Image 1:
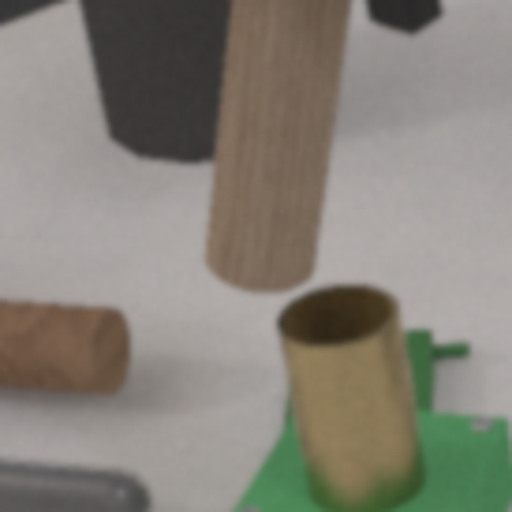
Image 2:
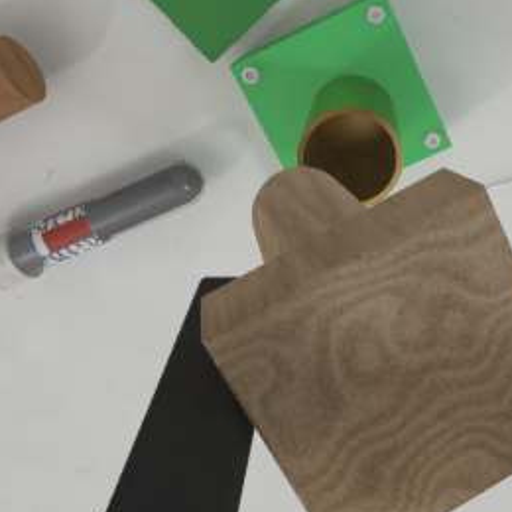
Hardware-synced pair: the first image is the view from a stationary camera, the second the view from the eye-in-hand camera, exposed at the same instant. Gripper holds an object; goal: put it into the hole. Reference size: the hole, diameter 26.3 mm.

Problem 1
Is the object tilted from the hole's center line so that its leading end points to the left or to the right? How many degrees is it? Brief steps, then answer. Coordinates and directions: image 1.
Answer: Leading end at (259, 267)
50 mm back along its center line: (282, 86)
If it were straight, that would be at (223, 80)
The difference has a component of 56.6 px to the right
At about 4.46 px/mm, that's 56.6 / 4.46 = 12.7 mm
Its back end leans asin(12.7 / 50) = 15° that way, so its leading end points to the left
Final answer: Left, 15°
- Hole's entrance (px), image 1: (338, 315)
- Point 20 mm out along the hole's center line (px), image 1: (326, 244)
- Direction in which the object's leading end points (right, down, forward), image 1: [-0.24, 0.80, 0.55]
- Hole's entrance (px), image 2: (350, 159)
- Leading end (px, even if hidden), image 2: (300, 213)
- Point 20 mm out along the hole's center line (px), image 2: (348, 182)
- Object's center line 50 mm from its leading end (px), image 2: (333, 264)
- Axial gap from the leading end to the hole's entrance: 14.8 mm
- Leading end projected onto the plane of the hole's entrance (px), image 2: (304, 195)
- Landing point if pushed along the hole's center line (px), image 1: (269, 319)
